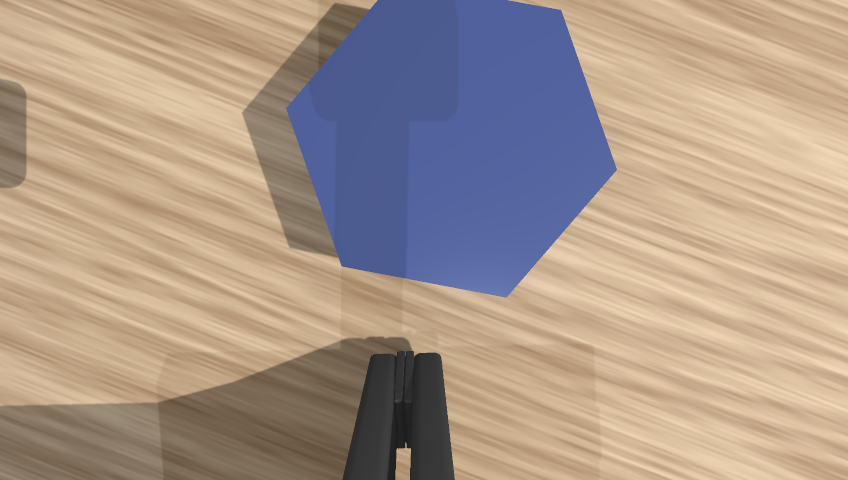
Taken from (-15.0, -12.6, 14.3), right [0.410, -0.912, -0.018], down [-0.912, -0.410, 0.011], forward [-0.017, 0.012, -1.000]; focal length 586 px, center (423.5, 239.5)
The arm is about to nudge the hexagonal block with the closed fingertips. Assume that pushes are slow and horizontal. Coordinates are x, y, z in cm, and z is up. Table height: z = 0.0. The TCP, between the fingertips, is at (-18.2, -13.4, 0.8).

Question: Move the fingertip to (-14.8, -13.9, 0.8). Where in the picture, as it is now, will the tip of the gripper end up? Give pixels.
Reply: (491, 246)

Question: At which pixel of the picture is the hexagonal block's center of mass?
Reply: (449, 147)

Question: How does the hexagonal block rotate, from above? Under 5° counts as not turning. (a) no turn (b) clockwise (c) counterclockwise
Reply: c

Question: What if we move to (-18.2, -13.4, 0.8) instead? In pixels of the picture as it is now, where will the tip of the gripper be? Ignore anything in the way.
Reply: (407, 371)
